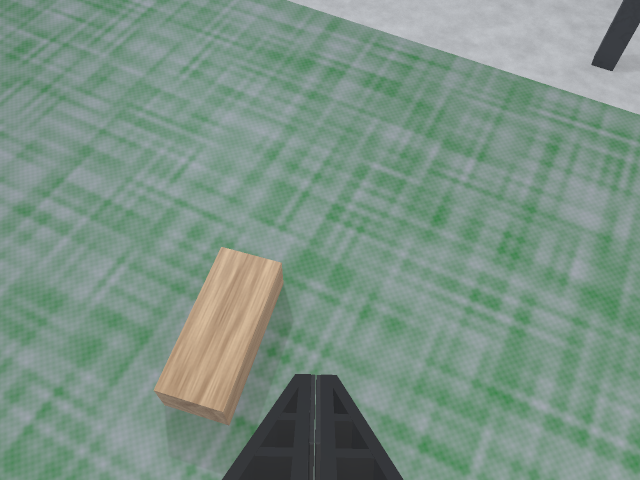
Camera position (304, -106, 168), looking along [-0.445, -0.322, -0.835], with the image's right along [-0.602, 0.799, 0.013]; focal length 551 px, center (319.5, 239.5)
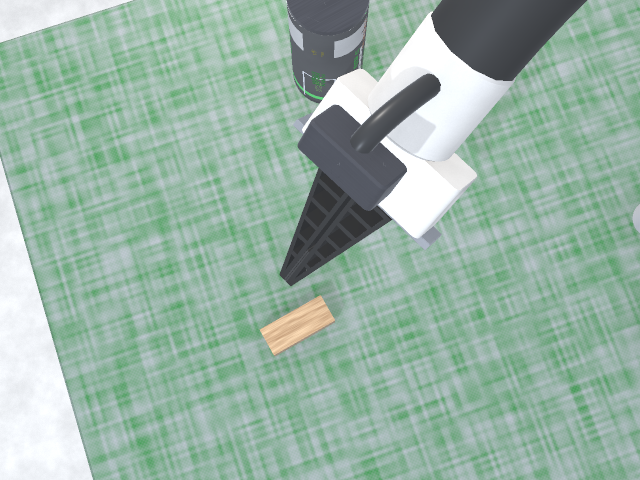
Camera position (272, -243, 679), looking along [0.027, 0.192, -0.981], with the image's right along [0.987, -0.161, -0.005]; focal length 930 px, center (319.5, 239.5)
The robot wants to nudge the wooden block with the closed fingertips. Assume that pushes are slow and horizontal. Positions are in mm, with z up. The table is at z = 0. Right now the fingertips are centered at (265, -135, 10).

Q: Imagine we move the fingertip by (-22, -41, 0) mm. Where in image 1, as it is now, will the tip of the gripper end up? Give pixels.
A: (257, 271)

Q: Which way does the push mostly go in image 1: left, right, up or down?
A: up

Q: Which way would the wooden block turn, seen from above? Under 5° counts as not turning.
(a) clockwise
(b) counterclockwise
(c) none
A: b
